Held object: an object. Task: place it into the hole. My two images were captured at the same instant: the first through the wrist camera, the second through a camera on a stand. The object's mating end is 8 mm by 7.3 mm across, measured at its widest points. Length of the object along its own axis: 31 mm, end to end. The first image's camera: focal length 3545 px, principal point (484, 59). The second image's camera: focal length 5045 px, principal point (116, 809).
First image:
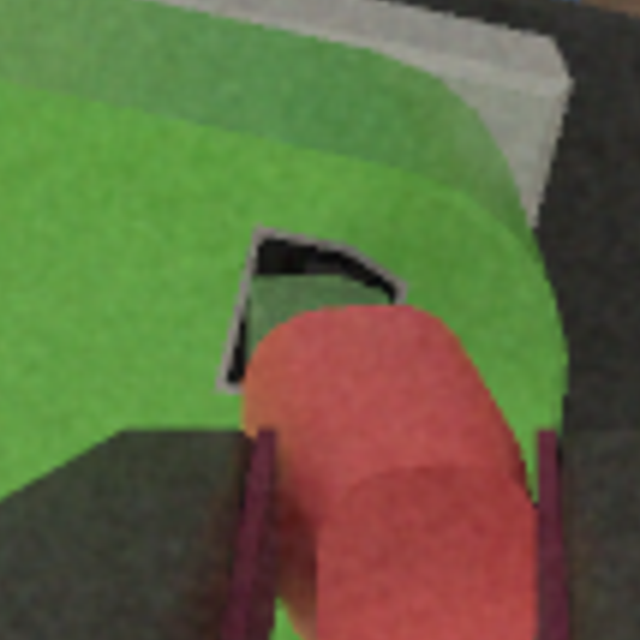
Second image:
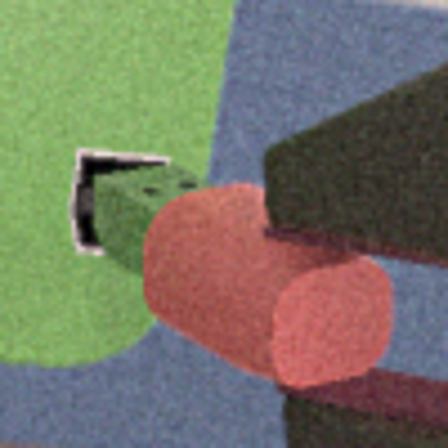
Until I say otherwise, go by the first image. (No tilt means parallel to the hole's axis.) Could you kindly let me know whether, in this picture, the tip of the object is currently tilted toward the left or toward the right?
The tip is tilted toward the left.

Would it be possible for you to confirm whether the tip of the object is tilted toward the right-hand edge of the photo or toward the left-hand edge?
It is tilted toward the left-hand edge.

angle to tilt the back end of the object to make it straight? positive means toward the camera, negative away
+2°

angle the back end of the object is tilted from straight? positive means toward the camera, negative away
-2°

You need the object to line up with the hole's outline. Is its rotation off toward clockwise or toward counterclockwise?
It's off toward counterclockwise.

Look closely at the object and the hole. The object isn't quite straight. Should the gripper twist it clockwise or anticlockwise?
clockwise

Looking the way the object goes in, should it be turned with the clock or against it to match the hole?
With it
